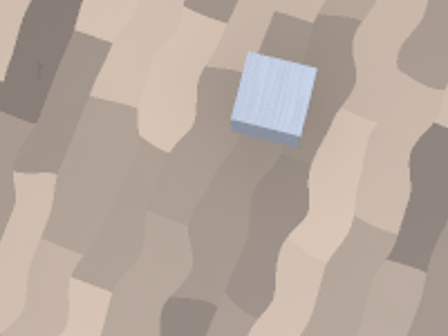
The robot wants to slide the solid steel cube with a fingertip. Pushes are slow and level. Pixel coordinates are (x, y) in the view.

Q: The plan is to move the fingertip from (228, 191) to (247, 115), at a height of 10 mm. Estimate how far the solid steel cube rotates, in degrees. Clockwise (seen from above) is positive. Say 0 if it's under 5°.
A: 31
